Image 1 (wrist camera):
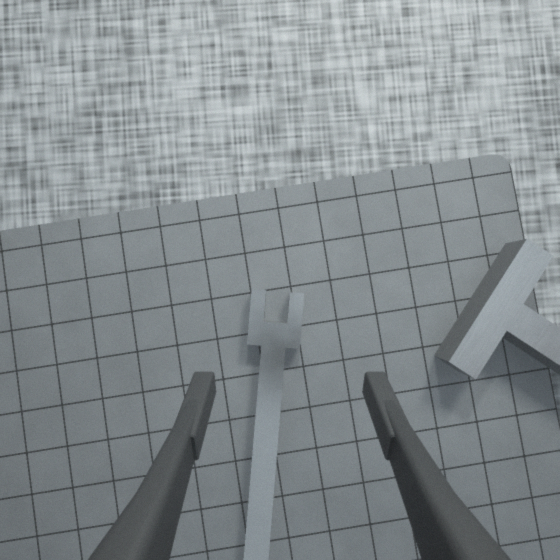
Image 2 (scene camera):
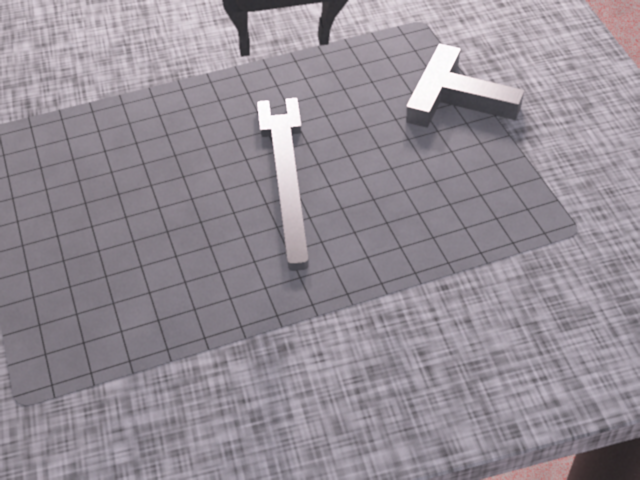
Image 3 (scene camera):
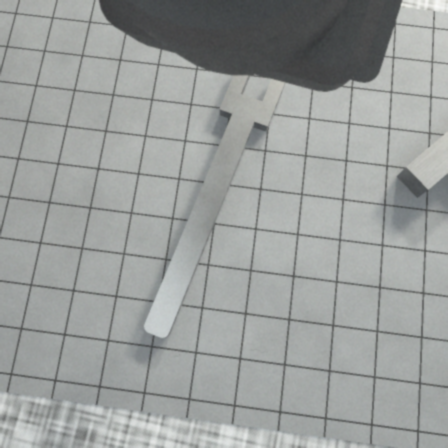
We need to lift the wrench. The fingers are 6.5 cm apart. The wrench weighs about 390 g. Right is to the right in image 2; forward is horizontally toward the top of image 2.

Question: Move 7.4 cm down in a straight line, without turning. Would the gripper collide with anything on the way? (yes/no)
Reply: no
